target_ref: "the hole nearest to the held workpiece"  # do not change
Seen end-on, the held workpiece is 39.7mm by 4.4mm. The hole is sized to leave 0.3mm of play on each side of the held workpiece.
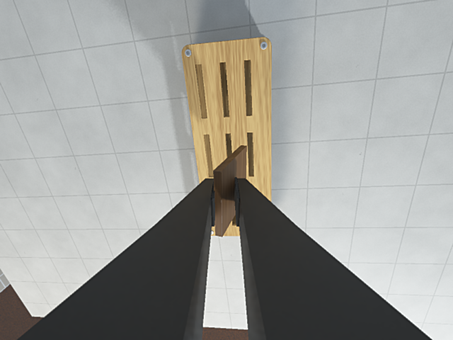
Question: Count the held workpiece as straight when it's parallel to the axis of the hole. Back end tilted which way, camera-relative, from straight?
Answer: Toward the camera.

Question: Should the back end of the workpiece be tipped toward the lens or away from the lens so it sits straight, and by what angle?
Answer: Away from the lens, 2°

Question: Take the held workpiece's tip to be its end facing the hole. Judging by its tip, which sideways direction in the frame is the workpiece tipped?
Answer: Right

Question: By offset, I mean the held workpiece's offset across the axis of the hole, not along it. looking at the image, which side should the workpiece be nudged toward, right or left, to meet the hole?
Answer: right

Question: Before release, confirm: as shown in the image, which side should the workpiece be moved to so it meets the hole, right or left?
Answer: Right

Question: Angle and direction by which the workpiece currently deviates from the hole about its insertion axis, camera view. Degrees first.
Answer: 3° clockwise

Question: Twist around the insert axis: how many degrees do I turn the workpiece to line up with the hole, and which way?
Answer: 3°, counterclockwise
